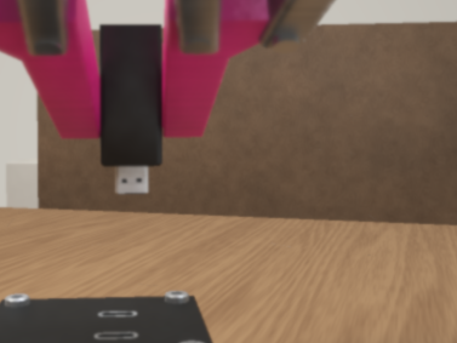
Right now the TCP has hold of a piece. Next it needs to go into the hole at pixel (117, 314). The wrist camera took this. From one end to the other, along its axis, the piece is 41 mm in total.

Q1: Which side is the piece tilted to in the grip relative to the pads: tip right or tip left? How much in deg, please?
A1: 1 degree left
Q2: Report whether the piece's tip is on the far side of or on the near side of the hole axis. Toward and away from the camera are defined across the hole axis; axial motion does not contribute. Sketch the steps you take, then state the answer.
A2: Tip at x=131, y=193, hole at x=117, y=314
Gap along the axis ≈ 31.5 mm
Pushed straight in, it lands at x=132, y=320
Its miss has a component of 6.4 px to the near side
Scale that way ≈ 1.14 px/mm
Offset = 6.4 / 1.14 = 5.6 mm
Answer: Near side
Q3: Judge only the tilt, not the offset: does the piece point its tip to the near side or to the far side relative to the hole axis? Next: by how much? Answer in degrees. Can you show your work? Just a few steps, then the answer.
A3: If it were straight, the piece would be seen about 85° from end-on
It's seen about 82° from end-on
Its tail end leans 85 - 82 = 3° to the near side, so its tip points to the far side
Answer: 3 degrees to the far side
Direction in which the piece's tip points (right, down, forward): [0.00, 1.00, 0.05]
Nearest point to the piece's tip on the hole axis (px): x=116, y=191
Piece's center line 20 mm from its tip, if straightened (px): x=131, y=112
